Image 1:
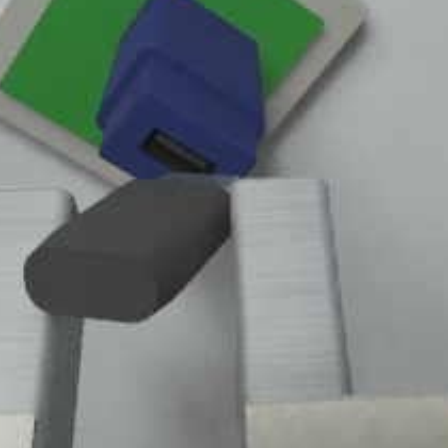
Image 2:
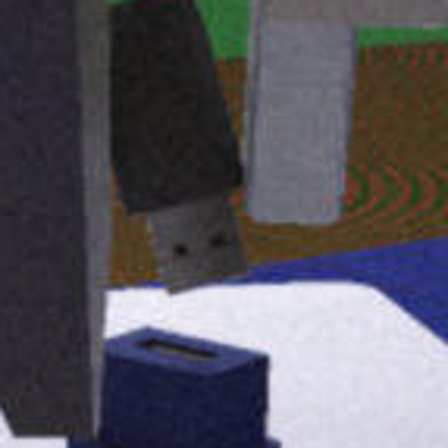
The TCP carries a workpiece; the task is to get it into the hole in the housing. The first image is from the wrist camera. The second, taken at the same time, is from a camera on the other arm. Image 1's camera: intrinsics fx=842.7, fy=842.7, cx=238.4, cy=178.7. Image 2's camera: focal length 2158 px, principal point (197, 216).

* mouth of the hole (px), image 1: (177, 157)
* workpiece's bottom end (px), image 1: (203, 187)
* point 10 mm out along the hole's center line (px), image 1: (174, 188)
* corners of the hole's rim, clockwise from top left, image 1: (154, 126), (217, 165), (200, 187), (137, 149)
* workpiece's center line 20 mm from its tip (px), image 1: (156, 227)
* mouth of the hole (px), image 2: (176, 349)
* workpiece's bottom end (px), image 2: (209, 285)
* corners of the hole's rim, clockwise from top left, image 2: (129, 345), (151, 337), (223, 354), (201, 362)
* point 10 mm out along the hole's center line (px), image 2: (177, 280)
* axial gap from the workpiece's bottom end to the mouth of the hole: 9.4 mm
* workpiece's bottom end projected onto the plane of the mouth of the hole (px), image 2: (207, 351)
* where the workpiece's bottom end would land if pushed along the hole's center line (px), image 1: (204, 159)
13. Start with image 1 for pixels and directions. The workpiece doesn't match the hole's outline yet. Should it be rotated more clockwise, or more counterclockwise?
It should be rotated more clockwise.
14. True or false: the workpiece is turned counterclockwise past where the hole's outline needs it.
True
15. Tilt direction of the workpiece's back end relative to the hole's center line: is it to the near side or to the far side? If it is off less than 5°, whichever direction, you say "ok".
near side
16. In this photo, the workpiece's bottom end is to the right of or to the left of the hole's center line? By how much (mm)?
4.4 mm right
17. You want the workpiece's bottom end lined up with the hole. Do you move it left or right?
left
